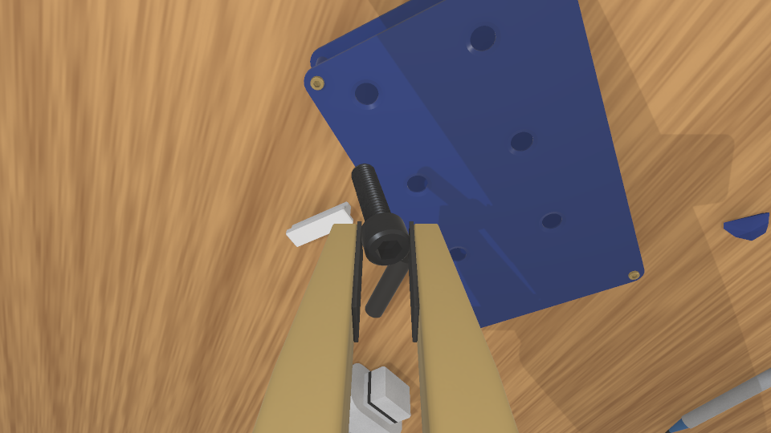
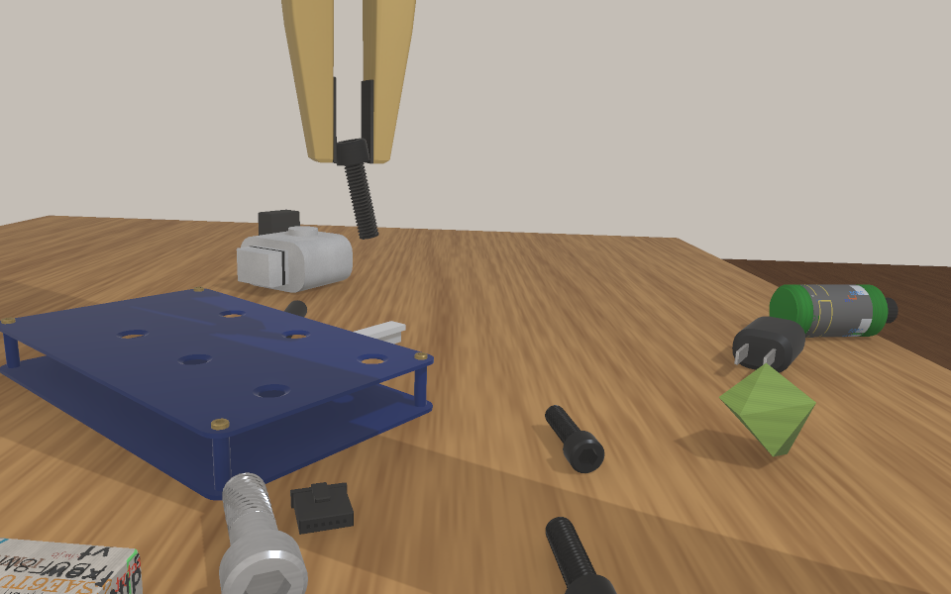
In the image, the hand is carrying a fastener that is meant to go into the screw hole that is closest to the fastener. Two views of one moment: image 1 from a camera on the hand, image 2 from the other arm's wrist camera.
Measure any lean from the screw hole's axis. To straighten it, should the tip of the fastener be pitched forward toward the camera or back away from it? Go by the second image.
The tip should be pitched forward toward the camera.

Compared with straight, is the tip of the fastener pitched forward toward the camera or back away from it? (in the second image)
The tip is pitched back away from the camera.

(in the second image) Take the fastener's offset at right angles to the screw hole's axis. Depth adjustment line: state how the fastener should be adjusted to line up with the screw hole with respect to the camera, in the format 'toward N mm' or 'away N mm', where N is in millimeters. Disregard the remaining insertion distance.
toward 4 mm

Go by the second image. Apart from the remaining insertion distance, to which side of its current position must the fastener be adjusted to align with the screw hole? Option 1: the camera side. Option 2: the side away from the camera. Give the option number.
1

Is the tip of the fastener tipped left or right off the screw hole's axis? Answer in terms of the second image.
right
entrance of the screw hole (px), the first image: (366, 94)
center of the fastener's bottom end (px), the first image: (363, 173)
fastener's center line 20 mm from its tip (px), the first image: (376, 211)
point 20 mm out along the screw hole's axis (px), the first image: (364, 119)
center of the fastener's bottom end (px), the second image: (369, 236)
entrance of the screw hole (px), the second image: (372, 358)
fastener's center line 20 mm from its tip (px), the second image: (358, 185)
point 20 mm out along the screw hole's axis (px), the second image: (372, 309)
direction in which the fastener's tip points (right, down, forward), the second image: [0.15, 0.93, 0.32]
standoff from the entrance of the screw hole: 48 mm
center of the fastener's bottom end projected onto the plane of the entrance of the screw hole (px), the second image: (368, 355)
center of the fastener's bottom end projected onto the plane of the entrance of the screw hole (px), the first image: (367, 105)

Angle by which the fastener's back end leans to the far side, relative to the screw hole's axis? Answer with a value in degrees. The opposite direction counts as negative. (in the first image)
-1
